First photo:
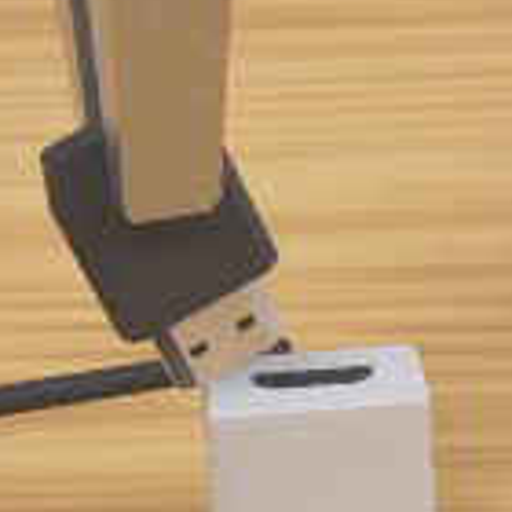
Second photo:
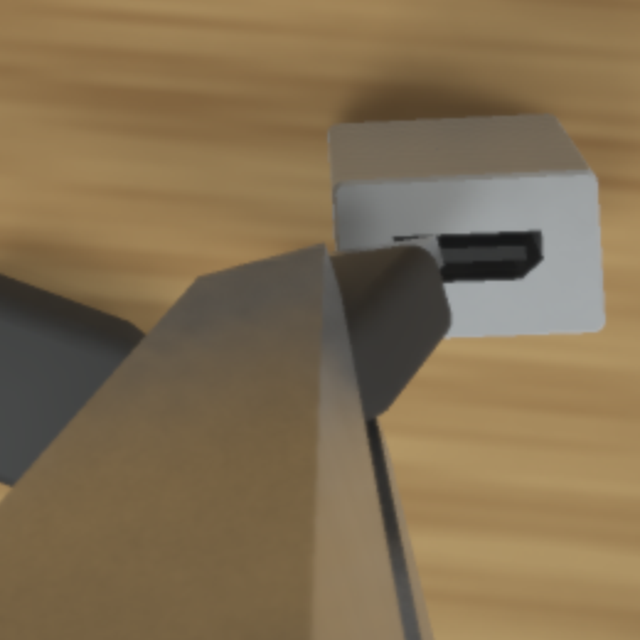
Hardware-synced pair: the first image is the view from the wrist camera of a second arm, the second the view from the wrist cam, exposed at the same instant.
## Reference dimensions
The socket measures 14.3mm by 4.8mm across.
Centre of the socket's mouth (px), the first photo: (313, 377)
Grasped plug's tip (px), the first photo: (232, 361)
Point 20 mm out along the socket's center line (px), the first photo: (304, 215)
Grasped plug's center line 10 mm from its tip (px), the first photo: (195, 289)
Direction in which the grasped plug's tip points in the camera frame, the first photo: [0.39, 0.81, 0.45]
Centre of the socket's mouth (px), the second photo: (468, 257)
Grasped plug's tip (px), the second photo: (375, 268)
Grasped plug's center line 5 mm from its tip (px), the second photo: (357, 286)
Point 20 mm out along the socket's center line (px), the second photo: (494, 336)
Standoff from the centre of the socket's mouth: 2.8 mm
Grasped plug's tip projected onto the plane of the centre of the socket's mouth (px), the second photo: (373, 258)
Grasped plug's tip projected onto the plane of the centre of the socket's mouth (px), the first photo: (234, 383)

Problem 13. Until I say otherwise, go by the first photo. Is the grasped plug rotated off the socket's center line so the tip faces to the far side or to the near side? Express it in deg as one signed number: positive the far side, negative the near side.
+1

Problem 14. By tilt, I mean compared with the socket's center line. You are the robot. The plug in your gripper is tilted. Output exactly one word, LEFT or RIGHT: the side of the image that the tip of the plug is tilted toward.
RIGHT

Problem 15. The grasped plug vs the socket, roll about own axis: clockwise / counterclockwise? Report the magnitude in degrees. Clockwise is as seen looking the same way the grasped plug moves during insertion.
13 degrees counterclockwise

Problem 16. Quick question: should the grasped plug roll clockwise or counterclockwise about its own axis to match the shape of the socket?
Clockwise

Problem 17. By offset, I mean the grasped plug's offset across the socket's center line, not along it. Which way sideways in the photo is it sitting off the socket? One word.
left
